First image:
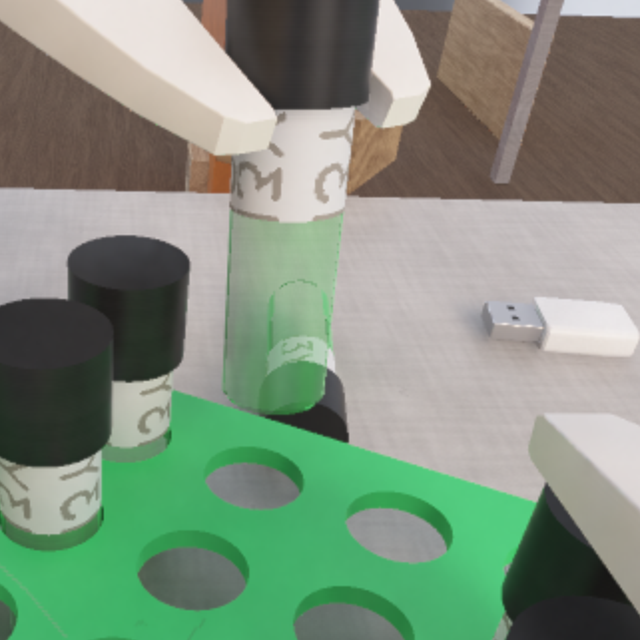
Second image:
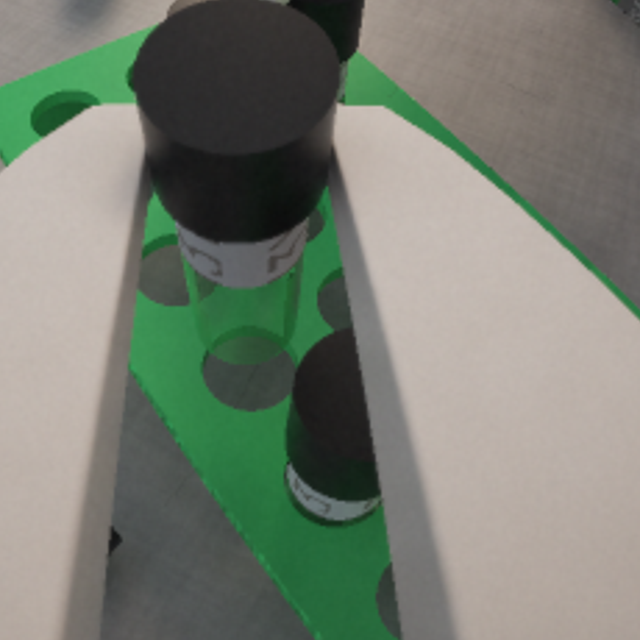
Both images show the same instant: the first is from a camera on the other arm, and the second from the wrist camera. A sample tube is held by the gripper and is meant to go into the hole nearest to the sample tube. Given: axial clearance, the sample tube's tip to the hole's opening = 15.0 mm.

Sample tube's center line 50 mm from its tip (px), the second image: (237,100)
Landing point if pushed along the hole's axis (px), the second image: (243,367)
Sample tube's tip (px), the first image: (272,394)
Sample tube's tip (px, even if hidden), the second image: (245,319)
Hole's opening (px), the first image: (253,476)
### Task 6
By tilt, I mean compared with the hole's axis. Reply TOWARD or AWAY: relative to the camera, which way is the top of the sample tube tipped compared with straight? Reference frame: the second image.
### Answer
TOWARD
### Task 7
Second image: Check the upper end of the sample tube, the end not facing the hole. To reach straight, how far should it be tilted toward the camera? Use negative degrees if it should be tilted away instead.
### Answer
-8.7°
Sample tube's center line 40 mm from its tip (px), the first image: (295,95)
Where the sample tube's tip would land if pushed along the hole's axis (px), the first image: (259,474)
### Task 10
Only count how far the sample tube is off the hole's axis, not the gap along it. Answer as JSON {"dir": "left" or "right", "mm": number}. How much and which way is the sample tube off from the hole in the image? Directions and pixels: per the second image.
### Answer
{"dir": "left", "mm": 1.1}
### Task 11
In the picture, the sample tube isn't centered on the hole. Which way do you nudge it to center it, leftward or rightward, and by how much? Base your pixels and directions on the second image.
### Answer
Rightward, 1.1 mm
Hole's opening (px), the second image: (250,367)
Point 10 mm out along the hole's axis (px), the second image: (252,336)
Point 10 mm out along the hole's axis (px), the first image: (261,424)
